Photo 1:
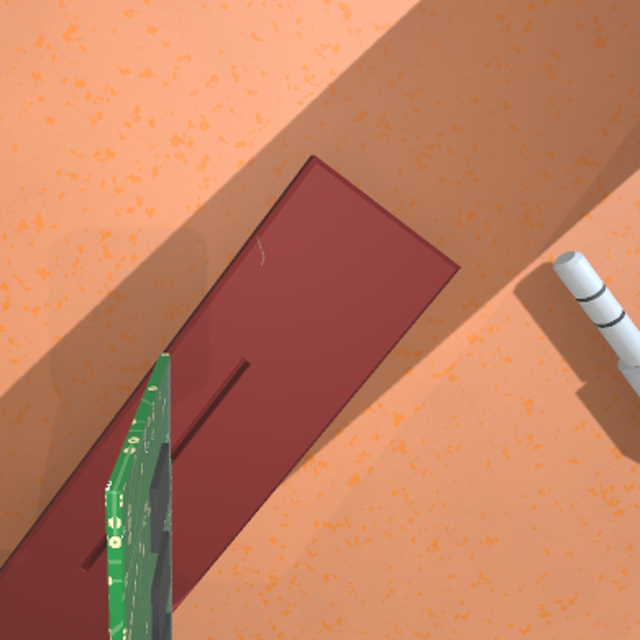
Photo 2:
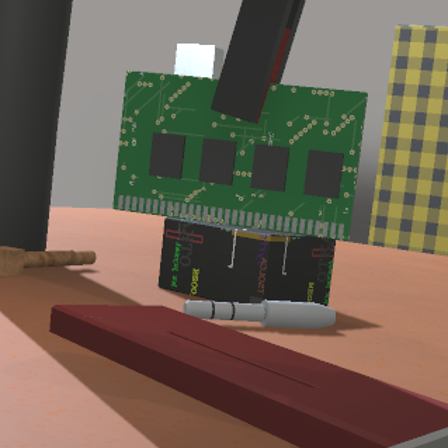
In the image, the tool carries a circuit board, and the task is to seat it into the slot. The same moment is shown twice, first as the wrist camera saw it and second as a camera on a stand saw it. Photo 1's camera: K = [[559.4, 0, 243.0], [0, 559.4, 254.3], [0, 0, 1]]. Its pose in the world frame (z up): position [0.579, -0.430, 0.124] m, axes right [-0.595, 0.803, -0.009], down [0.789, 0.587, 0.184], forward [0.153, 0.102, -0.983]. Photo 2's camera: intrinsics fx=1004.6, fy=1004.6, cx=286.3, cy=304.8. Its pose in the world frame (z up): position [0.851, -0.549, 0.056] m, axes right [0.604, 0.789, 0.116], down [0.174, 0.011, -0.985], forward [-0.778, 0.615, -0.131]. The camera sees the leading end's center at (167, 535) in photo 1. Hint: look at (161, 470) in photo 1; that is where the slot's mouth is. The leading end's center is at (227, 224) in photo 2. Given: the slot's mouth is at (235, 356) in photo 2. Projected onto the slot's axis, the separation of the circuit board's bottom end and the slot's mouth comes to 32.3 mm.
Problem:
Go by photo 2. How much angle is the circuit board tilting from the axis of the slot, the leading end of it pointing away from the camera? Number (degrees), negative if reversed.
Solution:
-1

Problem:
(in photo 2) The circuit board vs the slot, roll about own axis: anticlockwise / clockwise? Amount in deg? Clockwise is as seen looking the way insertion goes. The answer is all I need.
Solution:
36° anticlockwise

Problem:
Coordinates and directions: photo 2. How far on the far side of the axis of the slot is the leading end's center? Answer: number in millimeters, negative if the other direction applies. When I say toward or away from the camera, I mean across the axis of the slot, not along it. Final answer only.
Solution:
+8.3

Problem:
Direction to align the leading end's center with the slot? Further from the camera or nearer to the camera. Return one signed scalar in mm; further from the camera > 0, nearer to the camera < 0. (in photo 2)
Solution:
-8.3
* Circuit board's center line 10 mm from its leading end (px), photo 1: (158, 580)
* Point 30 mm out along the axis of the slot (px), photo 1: (135, 567)
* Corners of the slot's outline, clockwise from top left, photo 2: (168, 332), (174, 332), (316, 386), (309, 386)
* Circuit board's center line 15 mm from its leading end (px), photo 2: (233, 165)
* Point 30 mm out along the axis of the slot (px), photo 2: (248, 238)
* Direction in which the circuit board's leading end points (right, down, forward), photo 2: [-0.12, 0.99, 0.12]
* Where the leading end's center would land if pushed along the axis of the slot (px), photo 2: (213, 348)
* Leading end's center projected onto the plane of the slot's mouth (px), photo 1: (187, 437)

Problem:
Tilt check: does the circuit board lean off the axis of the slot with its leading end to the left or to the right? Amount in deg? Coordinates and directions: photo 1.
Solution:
1° left

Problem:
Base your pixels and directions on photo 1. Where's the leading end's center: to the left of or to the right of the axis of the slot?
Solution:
Right

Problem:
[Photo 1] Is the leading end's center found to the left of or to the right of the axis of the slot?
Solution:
Right
